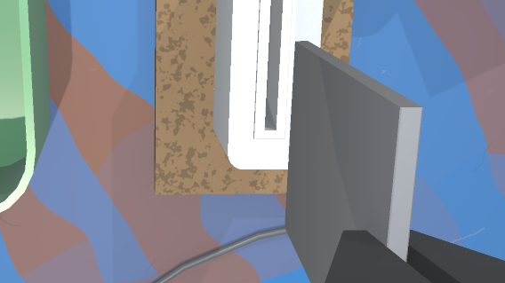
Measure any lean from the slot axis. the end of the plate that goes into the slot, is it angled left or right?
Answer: right
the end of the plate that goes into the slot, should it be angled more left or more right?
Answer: left
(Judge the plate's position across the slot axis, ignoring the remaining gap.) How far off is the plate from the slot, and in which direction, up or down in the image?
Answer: 20 mm down
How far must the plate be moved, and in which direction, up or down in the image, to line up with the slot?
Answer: 20 mm up
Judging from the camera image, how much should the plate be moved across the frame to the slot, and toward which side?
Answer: 1 mm toward the left
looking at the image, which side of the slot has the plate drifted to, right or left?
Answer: right
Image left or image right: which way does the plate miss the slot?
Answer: Image right
